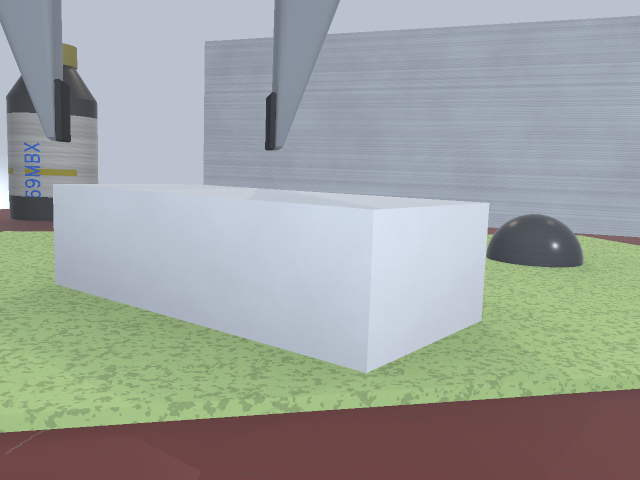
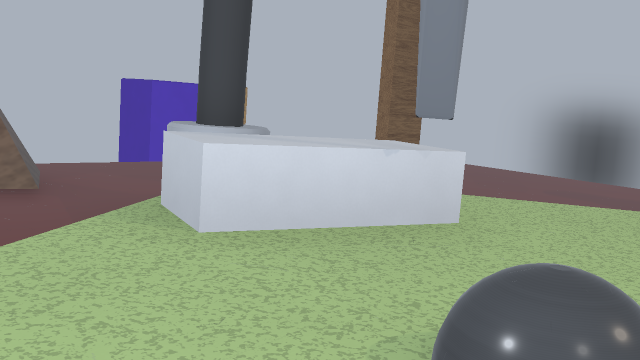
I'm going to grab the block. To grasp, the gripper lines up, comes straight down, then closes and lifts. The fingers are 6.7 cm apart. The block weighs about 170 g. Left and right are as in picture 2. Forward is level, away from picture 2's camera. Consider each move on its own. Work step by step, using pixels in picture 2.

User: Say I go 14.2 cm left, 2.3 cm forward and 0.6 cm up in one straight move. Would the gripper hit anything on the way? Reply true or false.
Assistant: Path of the gripper's tip: (436, 117) to (127, 82)
Height above the table: 4.4 cm to 4.9 cm
Nothing is in the way.
Answer: false

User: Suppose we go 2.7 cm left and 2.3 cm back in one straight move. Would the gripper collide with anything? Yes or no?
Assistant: Path of the gripper's tip: (436, 117) to (381, 114)
Height above the table: 4.4 cm to 4.4 cm
Nothing is in the way.
Answer: No

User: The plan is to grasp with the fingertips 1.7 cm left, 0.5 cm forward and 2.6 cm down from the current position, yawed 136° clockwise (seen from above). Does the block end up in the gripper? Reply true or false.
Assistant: Open fingertips: (349, 164) and (442, 184)
Their height above the table: 1.8 cm
Way in: clear.
The fingers overlap it by 1.3 cm from their tips.
Width at the pads: 5.4 cm
Once gripped, the pads press on it head-on.
Weight: about 170 g
Center of mass: (314, 177), 3.9 cm horizontally from the middle of where it's gripped
The pads can hold that.
Answer: true

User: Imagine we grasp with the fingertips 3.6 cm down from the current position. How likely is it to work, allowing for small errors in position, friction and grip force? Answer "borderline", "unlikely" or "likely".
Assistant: Open fingertips: (425, 210) and (431, 189)
Their height above the table: 0.8 cm
Way in: clear.
The fingers overlap it by 2.3 cm from their tips.
They meet a corner or a slope.
That's too steep for friction to hold.
Answer: unlikely

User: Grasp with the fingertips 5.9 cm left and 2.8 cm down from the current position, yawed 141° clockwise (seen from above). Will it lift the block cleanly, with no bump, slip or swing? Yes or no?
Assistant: Open fingertips: (270, 161) and (333, 182)
Their height above the table: 1.6 cm
Way in: a finger hits the block at (353, 147).
Answer: No

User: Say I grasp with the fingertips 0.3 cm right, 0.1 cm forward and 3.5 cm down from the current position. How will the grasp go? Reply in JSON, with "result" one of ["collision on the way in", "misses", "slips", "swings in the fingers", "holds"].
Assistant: Open fingertips: (432, 208) and (437, 187)
Their height above the table: 0.9 cm
Way in: clear.
The fingers overlap it by 2.2 cm from their tips.
They meet a corner or a slope.
That's too steep for friction to hold.
Answer: {"result": "slips"}
